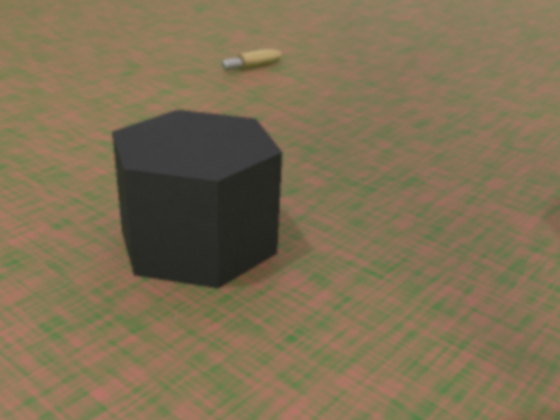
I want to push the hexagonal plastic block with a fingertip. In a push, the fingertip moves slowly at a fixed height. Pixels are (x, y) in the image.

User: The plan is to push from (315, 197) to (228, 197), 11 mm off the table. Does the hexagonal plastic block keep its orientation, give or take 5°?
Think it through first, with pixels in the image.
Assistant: In the image, it goes mostly left.
The center of mass is at (196, 194). Projected to the push's height, it's at (197, 213).
The push's line passes above the center of mass.
Pushing left, above the center of mass, turns it counterclockwise.
Answer: No
